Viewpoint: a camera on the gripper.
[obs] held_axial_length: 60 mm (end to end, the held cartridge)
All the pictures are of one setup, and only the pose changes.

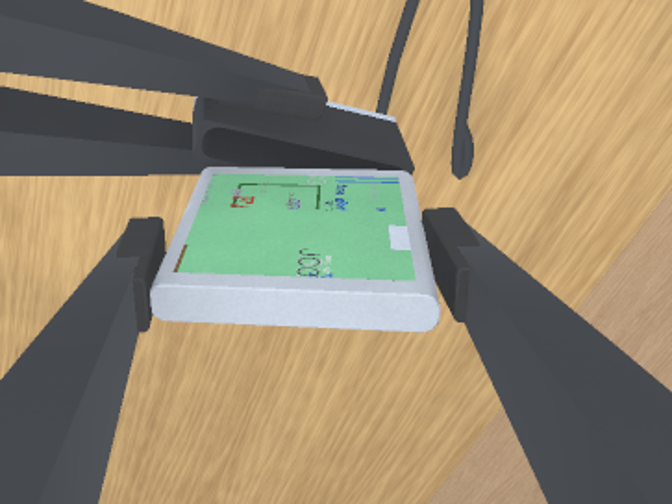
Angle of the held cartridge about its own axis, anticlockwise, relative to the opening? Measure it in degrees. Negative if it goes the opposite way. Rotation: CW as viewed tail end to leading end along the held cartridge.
19.2

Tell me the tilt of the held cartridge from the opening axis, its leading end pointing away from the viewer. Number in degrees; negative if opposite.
14.5

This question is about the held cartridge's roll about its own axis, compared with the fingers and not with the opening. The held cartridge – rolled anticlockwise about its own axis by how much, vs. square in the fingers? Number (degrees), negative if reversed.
-0.2

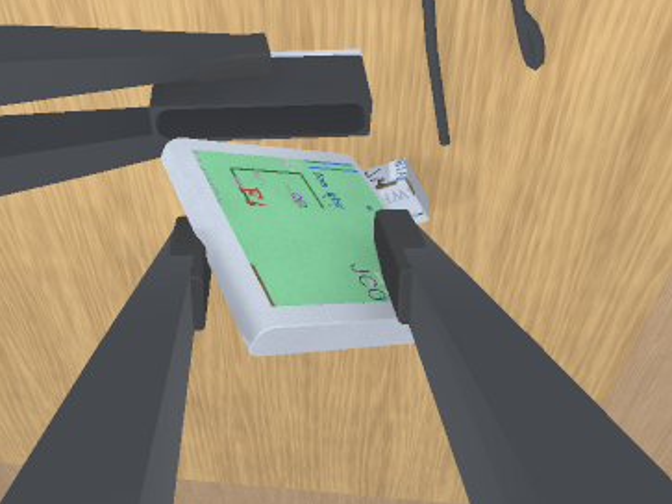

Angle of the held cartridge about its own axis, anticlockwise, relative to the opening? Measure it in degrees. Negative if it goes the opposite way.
-25.1

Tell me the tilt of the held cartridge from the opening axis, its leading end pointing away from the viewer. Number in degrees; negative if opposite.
-1.7

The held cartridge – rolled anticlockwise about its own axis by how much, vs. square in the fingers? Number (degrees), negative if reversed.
-25.4

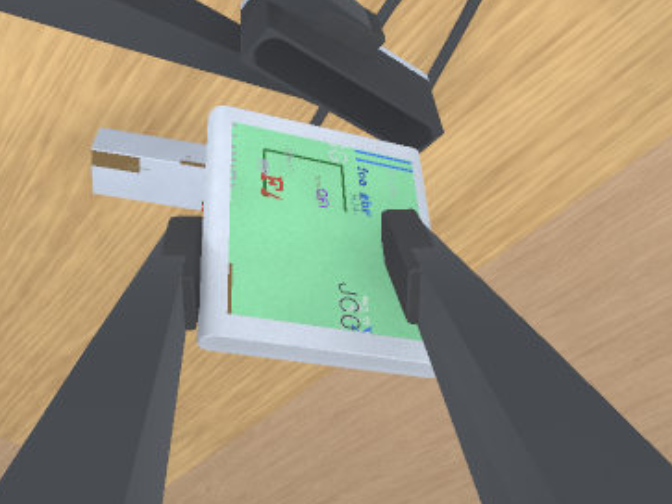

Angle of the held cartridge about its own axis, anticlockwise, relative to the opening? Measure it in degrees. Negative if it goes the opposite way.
16.0

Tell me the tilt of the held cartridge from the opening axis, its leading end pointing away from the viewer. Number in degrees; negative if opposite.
-9.8

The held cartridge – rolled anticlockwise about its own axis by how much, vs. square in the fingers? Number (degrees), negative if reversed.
-21.0

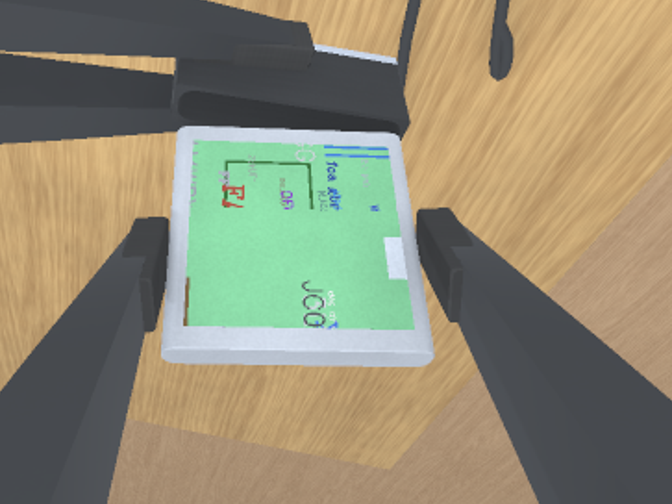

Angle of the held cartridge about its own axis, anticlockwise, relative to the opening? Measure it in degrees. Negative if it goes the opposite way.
8.8

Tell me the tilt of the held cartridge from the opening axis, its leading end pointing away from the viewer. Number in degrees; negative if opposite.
-6.3

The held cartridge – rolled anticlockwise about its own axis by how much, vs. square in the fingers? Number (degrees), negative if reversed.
-5.2

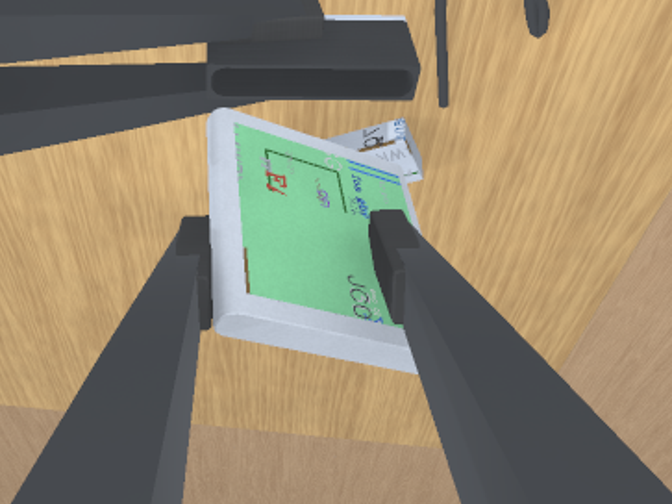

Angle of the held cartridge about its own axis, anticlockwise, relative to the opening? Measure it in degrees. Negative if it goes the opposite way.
-24.9

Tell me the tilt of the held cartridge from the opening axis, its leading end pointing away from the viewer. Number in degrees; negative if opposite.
-1.2

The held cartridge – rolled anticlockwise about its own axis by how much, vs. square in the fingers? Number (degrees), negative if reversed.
-28.6
